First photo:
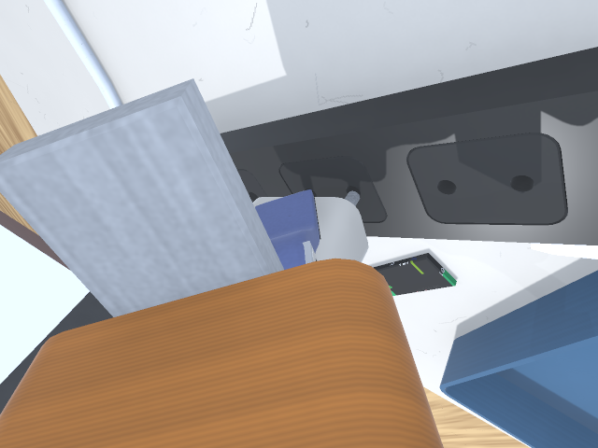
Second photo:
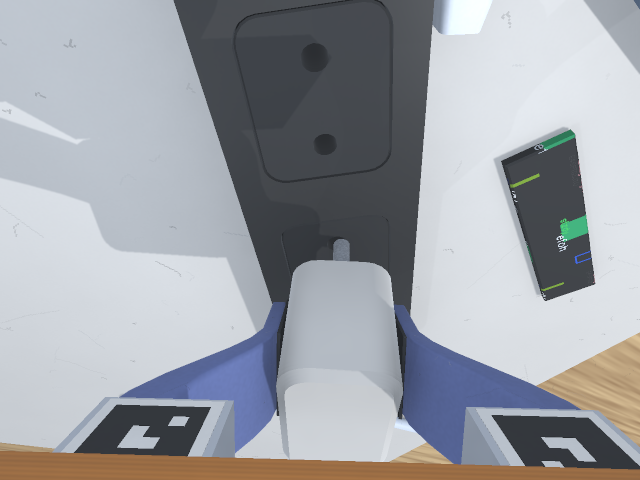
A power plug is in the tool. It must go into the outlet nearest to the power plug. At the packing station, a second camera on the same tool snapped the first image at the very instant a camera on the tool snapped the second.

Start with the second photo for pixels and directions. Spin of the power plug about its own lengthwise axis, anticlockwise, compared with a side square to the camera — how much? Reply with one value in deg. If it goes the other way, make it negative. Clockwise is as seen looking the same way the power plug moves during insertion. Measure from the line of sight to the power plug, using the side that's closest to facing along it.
-1
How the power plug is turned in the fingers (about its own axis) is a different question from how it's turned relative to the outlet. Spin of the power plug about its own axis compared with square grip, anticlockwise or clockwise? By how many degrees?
0°
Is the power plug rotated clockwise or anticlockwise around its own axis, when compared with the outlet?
Clockwise
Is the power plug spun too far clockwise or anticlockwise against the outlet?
clockwise
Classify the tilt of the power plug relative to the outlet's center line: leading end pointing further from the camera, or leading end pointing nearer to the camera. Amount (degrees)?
6° further
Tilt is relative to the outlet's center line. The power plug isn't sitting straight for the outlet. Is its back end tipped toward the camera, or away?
Toward
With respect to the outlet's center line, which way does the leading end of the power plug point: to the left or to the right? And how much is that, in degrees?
7° right
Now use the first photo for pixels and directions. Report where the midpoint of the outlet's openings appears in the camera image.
[330, 193]
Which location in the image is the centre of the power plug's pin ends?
[329, 195]
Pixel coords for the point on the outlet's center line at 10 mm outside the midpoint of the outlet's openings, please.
[318, 212]
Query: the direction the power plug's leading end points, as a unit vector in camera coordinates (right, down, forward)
[0.45, -0.61, 0.66]
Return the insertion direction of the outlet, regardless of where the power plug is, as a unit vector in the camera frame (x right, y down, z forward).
[0.48, -0.70, 0.53]
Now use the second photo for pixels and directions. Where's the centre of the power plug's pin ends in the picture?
[340, 268]
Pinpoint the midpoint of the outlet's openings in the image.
[339, 266]
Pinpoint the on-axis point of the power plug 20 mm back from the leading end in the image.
[338, 324]
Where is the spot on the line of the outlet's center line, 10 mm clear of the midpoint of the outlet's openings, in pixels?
[343, 293]
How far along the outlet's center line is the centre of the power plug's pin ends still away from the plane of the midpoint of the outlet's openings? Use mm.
1 mm
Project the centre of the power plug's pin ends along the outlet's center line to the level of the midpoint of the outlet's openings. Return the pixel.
[339, 265]
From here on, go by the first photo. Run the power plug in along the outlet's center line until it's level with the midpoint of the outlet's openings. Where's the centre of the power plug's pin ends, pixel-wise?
[331, 193]
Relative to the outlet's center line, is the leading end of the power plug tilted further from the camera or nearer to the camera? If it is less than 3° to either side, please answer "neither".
Further
